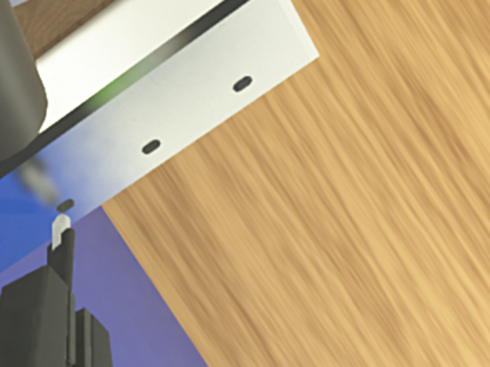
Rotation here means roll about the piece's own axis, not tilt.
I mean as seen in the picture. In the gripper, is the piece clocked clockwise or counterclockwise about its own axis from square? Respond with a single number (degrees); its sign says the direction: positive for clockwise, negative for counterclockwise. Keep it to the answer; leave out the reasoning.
-17
